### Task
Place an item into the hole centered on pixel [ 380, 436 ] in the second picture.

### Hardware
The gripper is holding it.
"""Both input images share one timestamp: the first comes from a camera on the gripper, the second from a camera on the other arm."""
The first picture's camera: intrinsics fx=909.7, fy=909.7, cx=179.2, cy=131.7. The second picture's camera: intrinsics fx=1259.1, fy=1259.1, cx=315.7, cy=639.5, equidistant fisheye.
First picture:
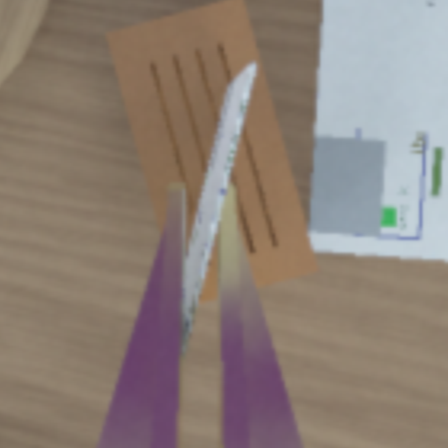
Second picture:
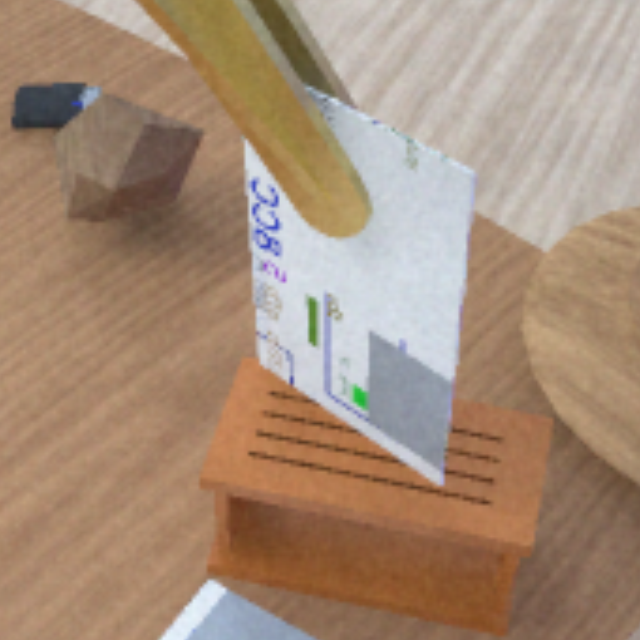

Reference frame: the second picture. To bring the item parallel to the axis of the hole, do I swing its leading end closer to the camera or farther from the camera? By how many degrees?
0°
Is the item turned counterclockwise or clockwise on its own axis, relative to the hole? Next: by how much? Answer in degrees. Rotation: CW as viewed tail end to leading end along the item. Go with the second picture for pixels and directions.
Clockwise, 29°
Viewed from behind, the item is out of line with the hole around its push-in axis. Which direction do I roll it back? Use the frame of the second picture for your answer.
Counterclockwise
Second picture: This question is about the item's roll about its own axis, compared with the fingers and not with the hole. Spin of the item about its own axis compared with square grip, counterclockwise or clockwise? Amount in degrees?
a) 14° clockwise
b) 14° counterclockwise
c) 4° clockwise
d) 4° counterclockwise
a
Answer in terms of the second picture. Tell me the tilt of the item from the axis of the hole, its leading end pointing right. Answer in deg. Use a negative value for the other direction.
2
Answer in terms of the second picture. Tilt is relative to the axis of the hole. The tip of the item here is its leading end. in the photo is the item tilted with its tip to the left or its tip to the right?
right
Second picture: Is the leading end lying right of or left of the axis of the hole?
Left
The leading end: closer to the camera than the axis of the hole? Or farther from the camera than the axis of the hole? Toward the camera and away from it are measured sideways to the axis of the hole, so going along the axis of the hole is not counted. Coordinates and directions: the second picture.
Farther
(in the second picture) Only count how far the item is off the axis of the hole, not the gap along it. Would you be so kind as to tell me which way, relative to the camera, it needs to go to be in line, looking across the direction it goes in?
Toward the camera
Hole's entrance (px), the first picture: [202, 157]
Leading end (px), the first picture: [205, 187]
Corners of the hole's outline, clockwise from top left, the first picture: [173, 60], [177, 59], [231, 255], [226, 256]
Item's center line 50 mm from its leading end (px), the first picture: [209, 205]
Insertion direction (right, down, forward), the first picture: [0.02, 0.03, 1.00]
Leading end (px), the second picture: [347, 421]
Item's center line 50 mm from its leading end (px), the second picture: [349, 257]
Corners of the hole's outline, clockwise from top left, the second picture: [267, 411], [495, 457], [494, 462], [265, 415]
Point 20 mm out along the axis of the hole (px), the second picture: [386, 376]
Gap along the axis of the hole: 1.1 mm
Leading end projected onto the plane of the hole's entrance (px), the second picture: [347, 424]
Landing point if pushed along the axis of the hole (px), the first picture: [205, 187]
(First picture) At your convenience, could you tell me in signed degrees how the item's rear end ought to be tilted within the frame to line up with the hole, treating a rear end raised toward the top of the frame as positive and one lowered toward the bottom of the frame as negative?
+2°
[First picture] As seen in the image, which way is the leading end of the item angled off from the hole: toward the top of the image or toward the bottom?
top
